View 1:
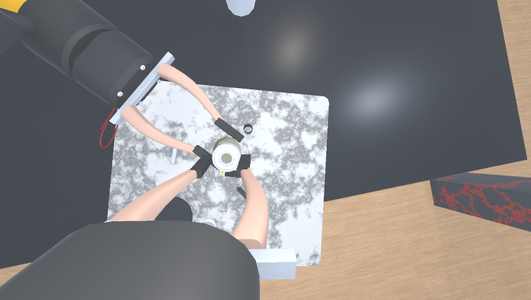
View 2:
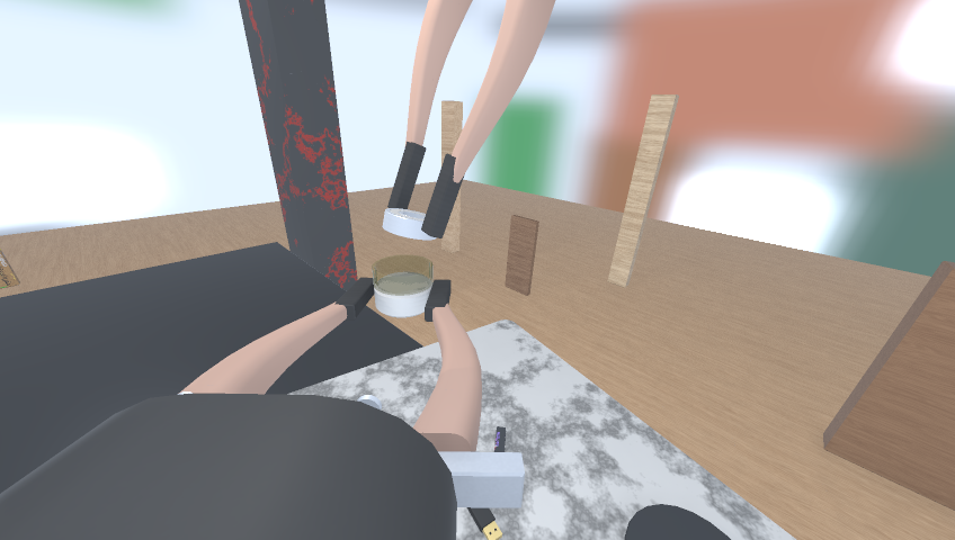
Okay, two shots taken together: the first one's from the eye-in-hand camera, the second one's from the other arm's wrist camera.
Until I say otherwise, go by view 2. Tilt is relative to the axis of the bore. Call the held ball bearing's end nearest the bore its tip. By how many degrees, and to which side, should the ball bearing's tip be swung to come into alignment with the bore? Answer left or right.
12 degrees, right

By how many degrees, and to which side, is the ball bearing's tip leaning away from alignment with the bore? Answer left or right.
12 degrees, left

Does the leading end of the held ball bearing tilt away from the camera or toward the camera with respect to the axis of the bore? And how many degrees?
toward, 4°

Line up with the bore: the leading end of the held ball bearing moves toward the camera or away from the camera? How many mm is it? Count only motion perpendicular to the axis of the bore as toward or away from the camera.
toward, 4 mm

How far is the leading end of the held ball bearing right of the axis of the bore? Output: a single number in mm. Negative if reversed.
+5

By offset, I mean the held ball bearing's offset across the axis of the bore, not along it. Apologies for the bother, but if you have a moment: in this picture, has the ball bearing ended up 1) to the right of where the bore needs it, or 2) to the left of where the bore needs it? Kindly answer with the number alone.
1

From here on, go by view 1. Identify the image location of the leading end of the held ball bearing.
(227, 156)

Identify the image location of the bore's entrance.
(227, 150)

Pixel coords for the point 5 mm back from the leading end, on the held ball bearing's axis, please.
(227, 157)

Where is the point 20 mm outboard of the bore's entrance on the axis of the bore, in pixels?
(225, 150)

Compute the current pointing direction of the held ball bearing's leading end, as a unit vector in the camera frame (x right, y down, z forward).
[-0.07, -0.21, 0.98]

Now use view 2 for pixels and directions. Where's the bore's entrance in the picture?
(403, 265)

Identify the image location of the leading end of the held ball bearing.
(410, 231)

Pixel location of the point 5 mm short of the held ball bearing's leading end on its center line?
(412, 222)

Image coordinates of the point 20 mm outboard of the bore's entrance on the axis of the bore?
(401, 228)

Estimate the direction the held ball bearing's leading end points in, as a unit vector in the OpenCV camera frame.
[-0.23, 0.93, 0.28]

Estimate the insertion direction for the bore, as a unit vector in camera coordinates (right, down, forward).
[-0.04, 0.92, 0.40]

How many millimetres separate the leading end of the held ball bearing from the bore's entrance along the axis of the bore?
17 mm

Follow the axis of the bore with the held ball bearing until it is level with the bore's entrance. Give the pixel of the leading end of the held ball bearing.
(411, 261)

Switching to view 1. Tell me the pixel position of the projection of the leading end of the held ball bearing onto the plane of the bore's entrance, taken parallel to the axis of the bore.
(229, 155)
